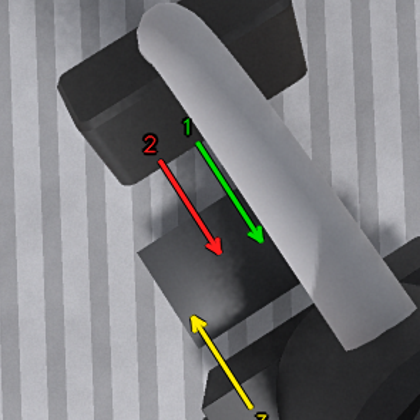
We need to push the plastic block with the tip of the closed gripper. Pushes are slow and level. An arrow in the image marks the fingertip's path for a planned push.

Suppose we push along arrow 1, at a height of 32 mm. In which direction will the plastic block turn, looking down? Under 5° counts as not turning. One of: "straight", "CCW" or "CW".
CW
